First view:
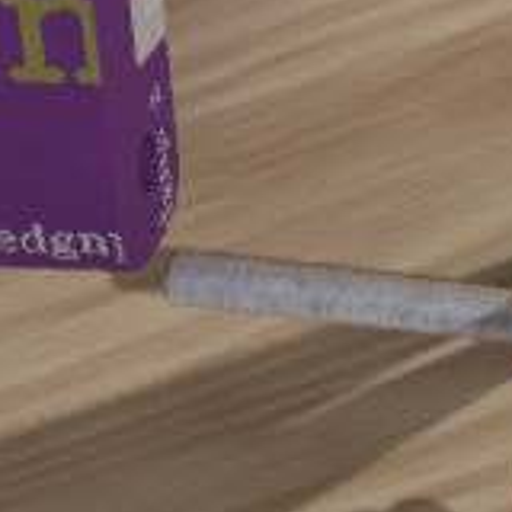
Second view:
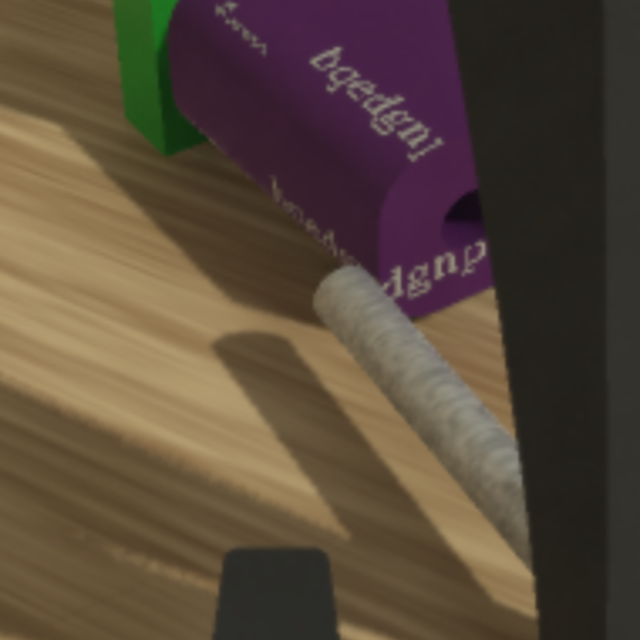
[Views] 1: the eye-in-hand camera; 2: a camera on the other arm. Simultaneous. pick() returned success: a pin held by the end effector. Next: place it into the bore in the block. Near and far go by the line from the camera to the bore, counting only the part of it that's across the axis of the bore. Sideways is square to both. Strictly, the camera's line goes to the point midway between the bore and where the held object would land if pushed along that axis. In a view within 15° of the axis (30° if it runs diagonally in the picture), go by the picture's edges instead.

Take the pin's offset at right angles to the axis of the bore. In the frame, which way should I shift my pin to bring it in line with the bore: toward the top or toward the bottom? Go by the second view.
top
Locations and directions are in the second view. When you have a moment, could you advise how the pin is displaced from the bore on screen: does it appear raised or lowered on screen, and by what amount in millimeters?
Lowered, 11.1 mm
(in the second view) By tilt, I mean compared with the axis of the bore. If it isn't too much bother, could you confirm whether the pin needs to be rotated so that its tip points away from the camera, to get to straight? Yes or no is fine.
No
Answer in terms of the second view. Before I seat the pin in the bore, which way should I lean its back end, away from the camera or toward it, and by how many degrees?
Away from the camera, by 3 degrees.
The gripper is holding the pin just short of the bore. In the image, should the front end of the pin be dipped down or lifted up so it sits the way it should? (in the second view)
down
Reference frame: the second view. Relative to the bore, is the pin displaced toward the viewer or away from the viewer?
Toward the viewer
